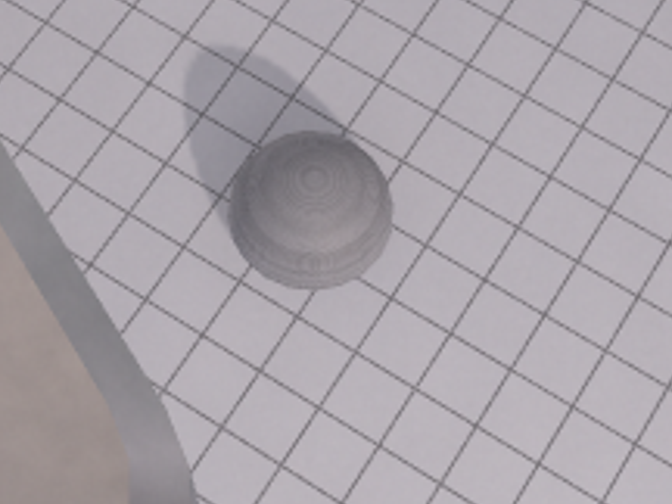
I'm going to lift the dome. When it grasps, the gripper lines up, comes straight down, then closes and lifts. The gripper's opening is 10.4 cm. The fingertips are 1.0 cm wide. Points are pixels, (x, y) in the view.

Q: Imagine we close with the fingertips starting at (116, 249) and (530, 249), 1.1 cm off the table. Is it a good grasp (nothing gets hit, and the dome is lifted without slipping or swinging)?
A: No.
